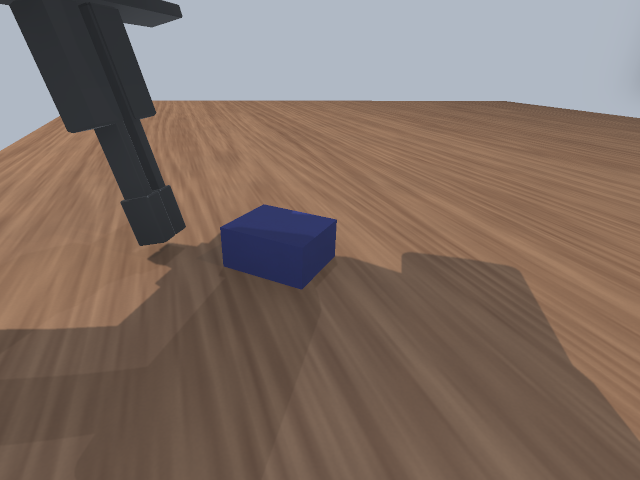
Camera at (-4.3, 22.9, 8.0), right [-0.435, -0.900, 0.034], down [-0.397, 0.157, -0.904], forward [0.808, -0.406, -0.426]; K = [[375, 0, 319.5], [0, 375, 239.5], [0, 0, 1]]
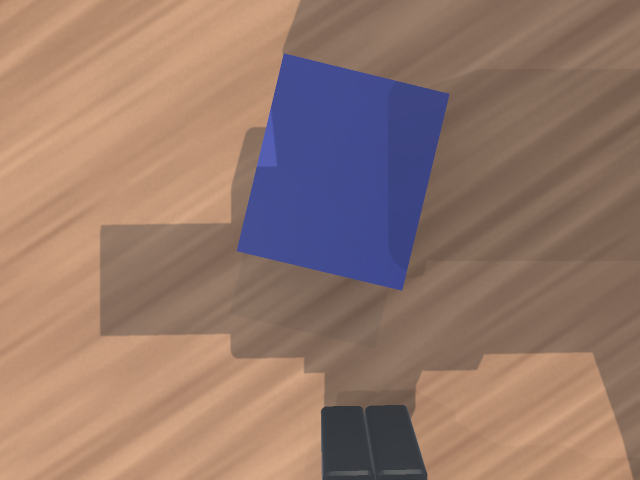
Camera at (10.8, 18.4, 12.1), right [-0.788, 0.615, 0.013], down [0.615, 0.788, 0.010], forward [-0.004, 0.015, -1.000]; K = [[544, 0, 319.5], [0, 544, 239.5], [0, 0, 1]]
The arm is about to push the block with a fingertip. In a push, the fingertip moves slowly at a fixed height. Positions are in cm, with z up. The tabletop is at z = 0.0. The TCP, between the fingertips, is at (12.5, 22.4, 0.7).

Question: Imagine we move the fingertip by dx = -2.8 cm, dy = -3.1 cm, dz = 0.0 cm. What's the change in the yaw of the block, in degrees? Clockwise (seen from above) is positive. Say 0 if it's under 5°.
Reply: -18

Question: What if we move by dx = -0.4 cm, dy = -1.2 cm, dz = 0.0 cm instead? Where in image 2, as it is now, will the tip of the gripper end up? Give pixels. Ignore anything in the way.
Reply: (343, 377)
